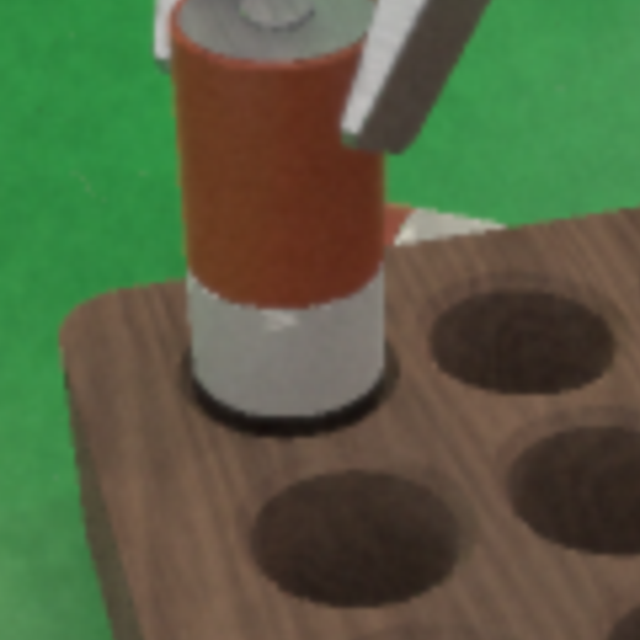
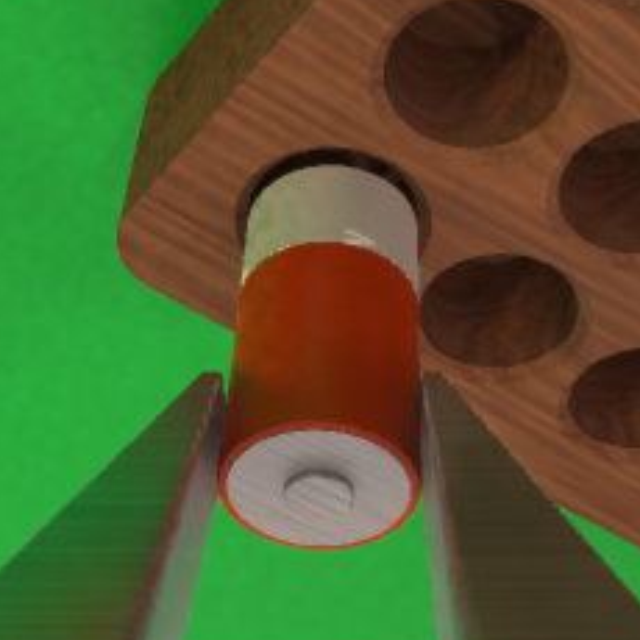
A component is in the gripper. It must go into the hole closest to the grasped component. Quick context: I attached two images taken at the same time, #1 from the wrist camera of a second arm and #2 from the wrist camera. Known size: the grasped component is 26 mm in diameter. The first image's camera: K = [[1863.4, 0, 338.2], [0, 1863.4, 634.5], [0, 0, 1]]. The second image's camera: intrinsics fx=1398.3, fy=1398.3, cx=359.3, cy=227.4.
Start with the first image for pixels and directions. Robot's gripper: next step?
It's lined up and straight, so guide it straight in.
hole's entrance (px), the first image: x=288, y=370
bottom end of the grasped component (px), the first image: x=289, y=361
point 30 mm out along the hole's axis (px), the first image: x=282, y=175
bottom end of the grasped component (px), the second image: x=332, y=229
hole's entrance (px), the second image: x=333, y=224
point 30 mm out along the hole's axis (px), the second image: x=325, y=367
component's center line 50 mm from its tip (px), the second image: x=318, y=490
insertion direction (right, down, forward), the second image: [0.02, -0.66, 0.75]
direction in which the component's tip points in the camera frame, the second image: [0.02, -0.66, 0.75]
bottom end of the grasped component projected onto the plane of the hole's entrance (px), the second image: x=333, y=223
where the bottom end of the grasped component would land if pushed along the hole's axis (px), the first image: x=289, y=369
